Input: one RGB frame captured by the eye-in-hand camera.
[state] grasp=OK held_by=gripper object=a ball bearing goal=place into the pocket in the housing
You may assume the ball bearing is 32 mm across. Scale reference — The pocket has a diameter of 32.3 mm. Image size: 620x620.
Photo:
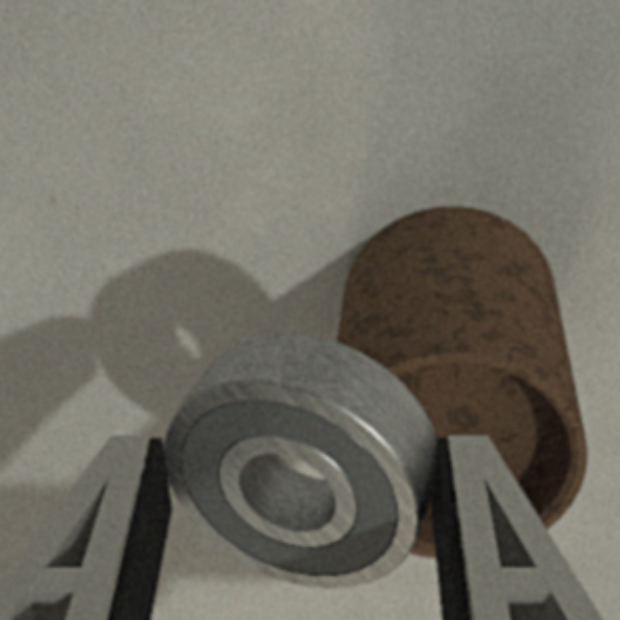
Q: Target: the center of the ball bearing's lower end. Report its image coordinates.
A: [314, 442]
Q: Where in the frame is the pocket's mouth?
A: [452, 464]
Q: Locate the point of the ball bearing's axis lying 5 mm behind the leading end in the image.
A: [300, 467]
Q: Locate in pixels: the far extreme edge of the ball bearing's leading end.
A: [316, 532]
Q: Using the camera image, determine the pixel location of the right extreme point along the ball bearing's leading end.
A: [439, 470]
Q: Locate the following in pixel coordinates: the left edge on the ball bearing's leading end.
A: [196, 415]
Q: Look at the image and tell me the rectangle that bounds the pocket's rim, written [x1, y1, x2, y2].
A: [337, 367, 571, 549]
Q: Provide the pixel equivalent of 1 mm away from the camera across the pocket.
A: 5.6
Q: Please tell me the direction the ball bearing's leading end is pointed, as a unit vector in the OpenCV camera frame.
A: [0.31, -0.61, 0.72]
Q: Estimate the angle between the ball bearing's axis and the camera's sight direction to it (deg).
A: 45°
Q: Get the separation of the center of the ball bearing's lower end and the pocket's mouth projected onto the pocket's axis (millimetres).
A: 10.8 mm
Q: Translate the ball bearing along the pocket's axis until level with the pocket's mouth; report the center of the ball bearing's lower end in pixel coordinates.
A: [322, 391]
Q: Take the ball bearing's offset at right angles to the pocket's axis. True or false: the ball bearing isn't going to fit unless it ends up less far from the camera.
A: False
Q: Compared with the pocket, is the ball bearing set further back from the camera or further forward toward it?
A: Further forward
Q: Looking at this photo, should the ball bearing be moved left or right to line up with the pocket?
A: It should be moved right.
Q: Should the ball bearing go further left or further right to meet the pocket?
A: right
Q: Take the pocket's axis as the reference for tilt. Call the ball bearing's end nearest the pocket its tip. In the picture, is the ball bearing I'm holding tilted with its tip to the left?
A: No
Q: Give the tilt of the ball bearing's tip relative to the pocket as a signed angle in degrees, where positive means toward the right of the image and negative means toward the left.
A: +14°
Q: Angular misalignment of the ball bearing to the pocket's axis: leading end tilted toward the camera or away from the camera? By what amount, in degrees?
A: toward, 3°
